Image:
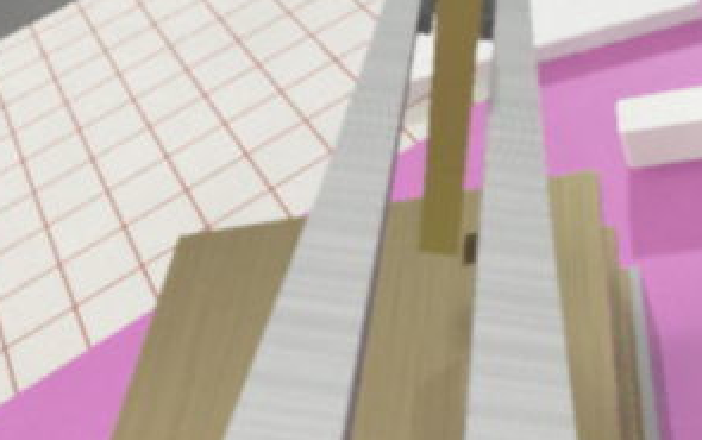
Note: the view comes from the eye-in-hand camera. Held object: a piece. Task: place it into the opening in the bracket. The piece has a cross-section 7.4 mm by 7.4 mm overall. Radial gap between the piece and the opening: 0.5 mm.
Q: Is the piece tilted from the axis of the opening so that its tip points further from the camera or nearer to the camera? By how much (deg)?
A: 6° further
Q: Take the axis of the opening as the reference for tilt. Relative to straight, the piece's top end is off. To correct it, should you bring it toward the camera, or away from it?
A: away
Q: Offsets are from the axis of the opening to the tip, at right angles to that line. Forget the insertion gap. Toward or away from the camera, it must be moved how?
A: Away from the camera
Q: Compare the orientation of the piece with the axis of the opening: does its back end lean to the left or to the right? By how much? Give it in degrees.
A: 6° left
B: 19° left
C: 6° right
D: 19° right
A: D
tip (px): (439, 239)
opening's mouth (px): (483, 247)
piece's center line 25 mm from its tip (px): (448, 139)
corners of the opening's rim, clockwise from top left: (463, 234), (504, 228), (503, 260), (462, 266)
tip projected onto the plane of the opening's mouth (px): (456, 281)
